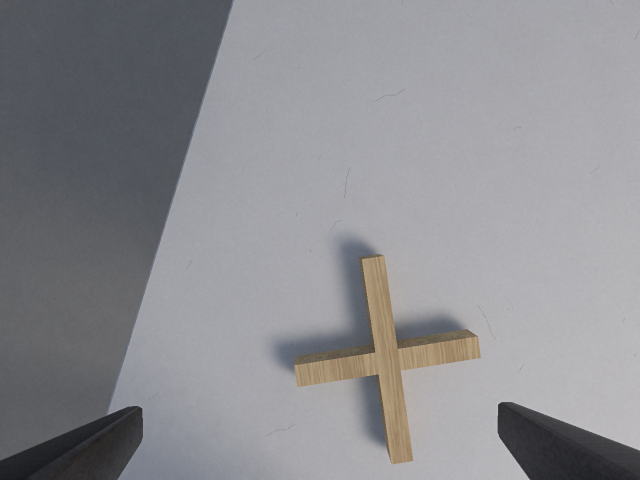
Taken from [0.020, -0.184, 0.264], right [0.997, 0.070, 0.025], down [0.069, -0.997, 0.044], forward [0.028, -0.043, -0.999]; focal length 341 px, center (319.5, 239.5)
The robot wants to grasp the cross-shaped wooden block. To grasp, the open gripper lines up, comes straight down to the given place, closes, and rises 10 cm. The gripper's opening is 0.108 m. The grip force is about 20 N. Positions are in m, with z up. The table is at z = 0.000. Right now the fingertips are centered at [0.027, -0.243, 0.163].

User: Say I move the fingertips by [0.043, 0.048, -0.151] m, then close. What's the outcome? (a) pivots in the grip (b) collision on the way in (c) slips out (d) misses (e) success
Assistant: d

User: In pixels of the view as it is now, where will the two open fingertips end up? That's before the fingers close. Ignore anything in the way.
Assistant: [305, 244] and [449, 244]

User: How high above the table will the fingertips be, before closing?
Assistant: 0.012 m
